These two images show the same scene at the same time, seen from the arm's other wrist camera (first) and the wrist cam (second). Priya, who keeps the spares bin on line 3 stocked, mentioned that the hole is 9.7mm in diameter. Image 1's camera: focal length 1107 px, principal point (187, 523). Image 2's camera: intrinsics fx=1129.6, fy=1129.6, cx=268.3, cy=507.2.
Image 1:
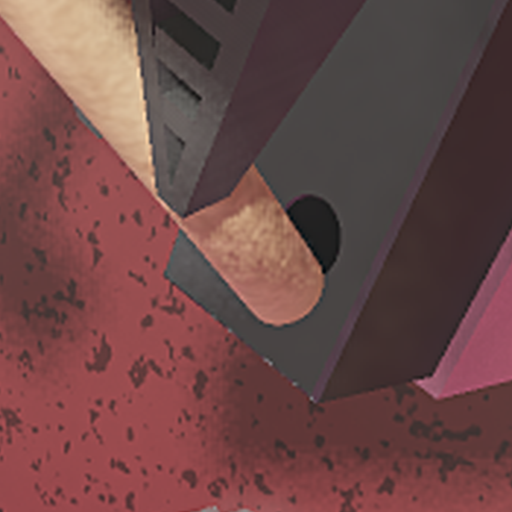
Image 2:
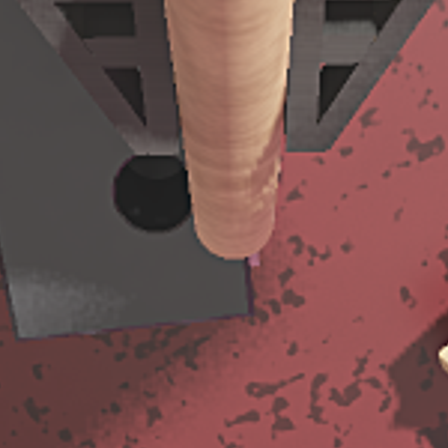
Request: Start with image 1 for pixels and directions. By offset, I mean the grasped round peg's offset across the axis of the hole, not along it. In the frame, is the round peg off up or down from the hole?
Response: down

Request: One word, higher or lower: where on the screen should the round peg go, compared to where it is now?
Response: higher

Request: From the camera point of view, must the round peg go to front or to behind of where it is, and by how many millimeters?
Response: To behind, 7.3 mm

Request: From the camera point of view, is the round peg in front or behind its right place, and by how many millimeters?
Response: In front, 7.3 mm

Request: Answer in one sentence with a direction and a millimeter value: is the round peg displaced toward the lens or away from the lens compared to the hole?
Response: It is displaced 7.3 mm toward the lens.

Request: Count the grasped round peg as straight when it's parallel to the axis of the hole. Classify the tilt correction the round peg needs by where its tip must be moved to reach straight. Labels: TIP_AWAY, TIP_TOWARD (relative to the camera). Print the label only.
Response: TIP_TOWARD

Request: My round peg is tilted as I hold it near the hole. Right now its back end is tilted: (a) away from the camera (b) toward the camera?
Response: b

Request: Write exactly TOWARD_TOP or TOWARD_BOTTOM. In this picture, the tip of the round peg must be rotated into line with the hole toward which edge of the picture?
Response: TOWARD_TOP
